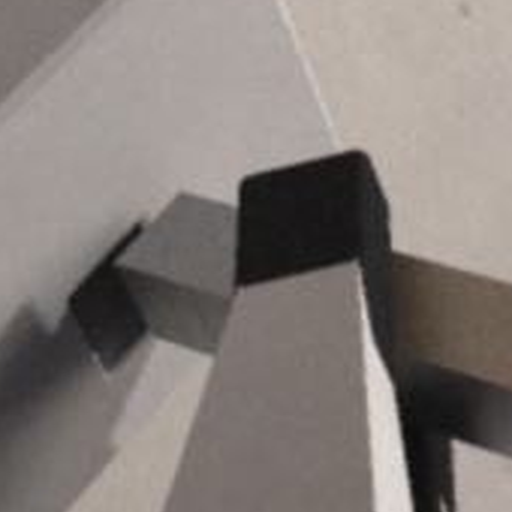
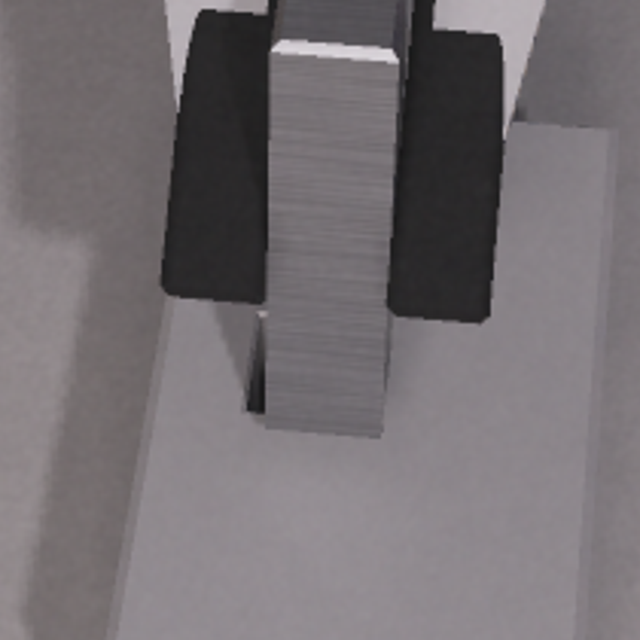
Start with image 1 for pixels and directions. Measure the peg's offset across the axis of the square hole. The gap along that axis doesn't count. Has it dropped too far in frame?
No
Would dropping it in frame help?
Yes
